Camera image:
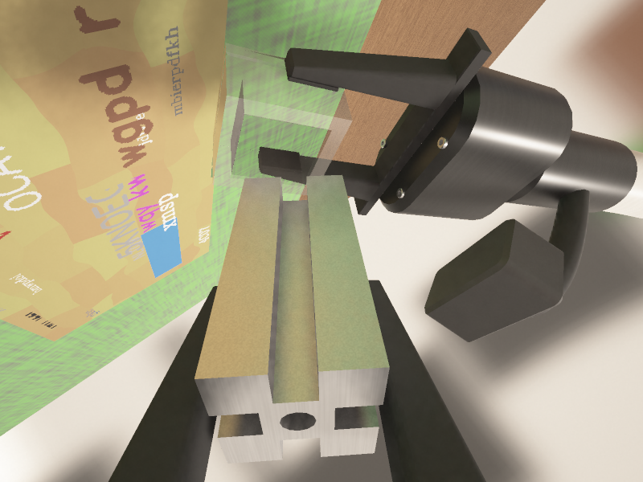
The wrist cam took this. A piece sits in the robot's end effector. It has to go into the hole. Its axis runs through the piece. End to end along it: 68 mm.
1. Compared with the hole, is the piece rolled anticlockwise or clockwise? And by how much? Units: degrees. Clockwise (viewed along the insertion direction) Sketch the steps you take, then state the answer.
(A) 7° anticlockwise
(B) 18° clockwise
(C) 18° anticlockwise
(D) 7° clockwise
Across its tip, its midline runs from [251, 219] to [341, 215]
Matched to the hole, that would run from [251, 207] to [338, 227]
So it's rolled about 18° anticlockwise
=> C
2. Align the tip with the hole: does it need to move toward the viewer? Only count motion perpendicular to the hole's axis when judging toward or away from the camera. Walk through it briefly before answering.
Tip at [296, 217], hole at [277, 155]
Gap along the axis ≈ 31.1 mm
Pushed straight in, it lands at [287, 149]
Its miss has a component of 4.3 px toward the viewer
Scale that way ≈ 1.91 px/mm
Offset = 4.3 / 1.91 = 2.3 mm
=> no
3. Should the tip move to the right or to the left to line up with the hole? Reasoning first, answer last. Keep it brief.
Tip at [296, 217], hole at [277, 155]
Gap along the axis ≈ 31.1 mm
Pushed straight in, it lands at [287, 149]
Its miss has a component of 10.0 px to the right
Scale that way ≈ 2.65 px/mm
Offset = 10.0 / 2.65 = 3.8 mm
=> left
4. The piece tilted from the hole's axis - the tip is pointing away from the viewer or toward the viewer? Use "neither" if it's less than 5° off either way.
away
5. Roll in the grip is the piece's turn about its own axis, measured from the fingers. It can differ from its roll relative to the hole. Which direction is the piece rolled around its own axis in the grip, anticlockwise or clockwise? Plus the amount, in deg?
0°
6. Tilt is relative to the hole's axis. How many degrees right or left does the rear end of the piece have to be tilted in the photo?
4° right.
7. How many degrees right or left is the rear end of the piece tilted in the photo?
4° left.
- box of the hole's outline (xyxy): [231, 116, 328, 185]
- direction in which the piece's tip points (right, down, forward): [-0.06, -0.59, 0.80]
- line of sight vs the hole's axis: 46°
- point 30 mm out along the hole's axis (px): [285, 220]
